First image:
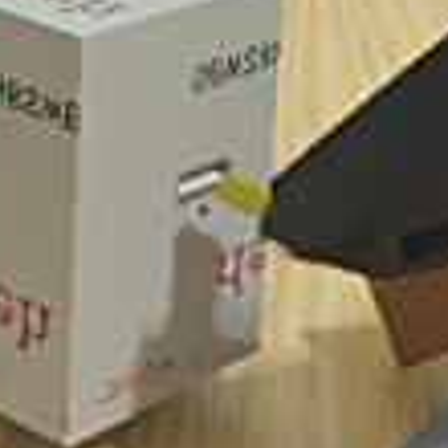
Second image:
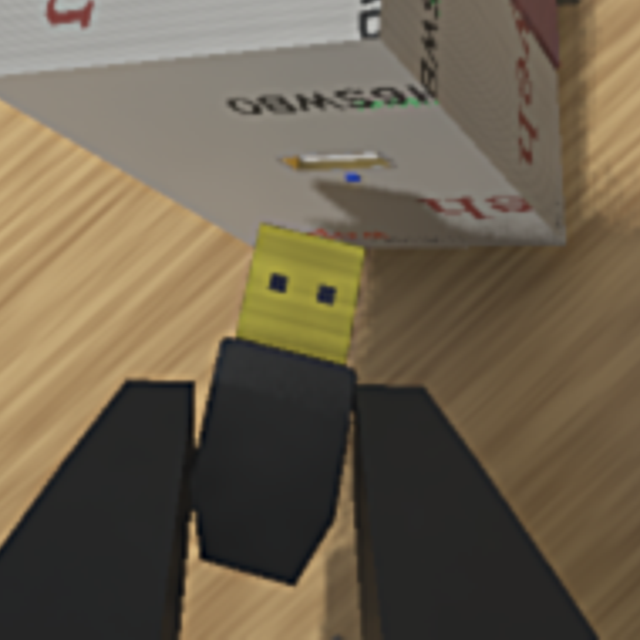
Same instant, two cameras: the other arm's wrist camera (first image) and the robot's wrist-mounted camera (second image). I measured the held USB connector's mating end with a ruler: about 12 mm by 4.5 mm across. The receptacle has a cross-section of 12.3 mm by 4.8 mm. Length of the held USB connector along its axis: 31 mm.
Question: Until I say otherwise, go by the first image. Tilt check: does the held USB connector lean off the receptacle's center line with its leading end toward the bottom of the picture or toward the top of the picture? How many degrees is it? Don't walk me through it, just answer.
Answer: Up, 4°
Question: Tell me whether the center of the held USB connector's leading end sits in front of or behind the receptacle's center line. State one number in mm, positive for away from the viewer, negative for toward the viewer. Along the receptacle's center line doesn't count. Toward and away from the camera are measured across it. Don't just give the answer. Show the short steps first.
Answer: The first image: leading end at (240, 192), receptacle at (204, 180)
The second image: leading end at (312, 237), receptacle at (335, 162)
Let g be the gap along the axis, d the offset away from the first image's camera, and s the offset downward in the first image
s ≈ -0.2 mm
In the first image it looks 6.0 mm out along the axis: 0.81 g + 0.59 d = 6.0
In the second image it looks -2.0 mm across the axis (right is positive): 1.0 d - 0.06 s = -2.0
Solving: g = 8.9 mm, d = -2.0 mm
Answer: -2.0
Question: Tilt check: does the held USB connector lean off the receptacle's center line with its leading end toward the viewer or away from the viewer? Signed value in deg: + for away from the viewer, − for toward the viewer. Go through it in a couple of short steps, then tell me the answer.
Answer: Leading end at (240, 192)
30 mm back along its center line: (376, 258)
If it were straight, that would be at (393, 250)
The difference has a component of 11.6 px toward the viewer
At about 3.43 px/mm, that's 11.6 / 3.43 = 3.4 mm
Its rear end leans asin(3.4 / 30) = 7° that way, so its leading end points away from the viewer
Answer: 7
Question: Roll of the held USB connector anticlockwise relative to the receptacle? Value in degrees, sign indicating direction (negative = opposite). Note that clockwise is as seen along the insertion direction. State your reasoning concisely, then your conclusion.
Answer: Across its leading end, its midline runs from (234, 205) to (245, 179)
Matched to the receptacle, that would run from (239, 205) to (241, 179)
So it's rolled about 26° clockwise
Answer: -26
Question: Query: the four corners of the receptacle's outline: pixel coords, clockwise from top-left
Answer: (180, 176), (229, 157), (228, 184), (178, 204)
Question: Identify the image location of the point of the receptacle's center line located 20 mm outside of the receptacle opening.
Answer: (301, 217)
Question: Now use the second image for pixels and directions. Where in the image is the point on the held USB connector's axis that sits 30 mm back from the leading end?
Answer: (250, 557)
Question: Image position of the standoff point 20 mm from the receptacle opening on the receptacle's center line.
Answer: (321, 350)
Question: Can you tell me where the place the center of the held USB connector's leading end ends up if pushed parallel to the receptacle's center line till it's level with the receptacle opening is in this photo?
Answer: (318, 159)
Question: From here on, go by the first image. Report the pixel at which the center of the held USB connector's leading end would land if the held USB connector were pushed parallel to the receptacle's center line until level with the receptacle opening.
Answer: (198, 176)
